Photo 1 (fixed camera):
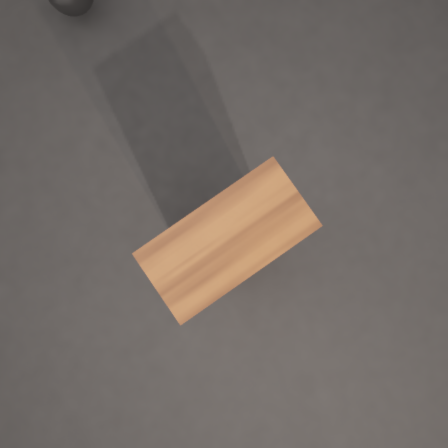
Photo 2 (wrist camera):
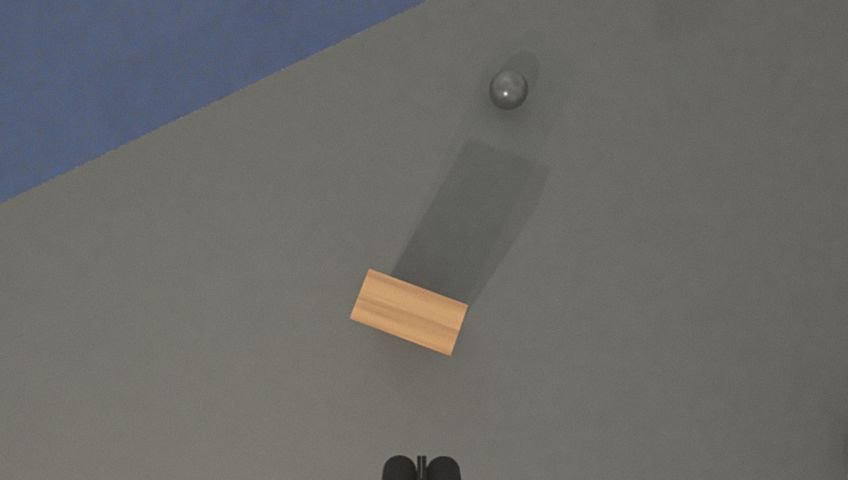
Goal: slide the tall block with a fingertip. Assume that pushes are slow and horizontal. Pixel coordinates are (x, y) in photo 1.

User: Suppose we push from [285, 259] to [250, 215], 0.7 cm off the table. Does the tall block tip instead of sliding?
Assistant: No.

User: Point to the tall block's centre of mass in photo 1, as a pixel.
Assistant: [226, 240]
